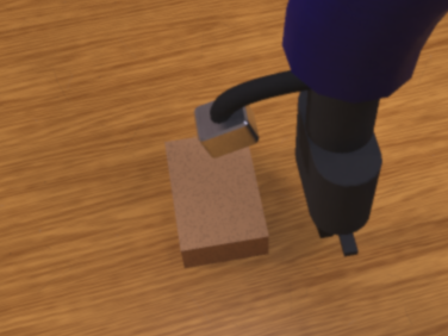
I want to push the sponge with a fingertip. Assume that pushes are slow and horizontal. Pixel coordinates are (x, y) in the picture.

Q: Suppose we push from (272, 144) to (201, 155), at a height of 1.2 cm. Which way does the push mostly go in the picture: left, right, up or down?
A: left

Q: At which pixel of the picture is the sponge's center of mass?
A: (215, 197)

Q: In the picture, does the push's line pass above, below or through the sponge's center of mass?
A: Above it

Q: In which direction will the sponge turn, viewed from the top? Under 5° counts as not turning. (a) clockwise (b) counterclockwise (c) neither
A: b
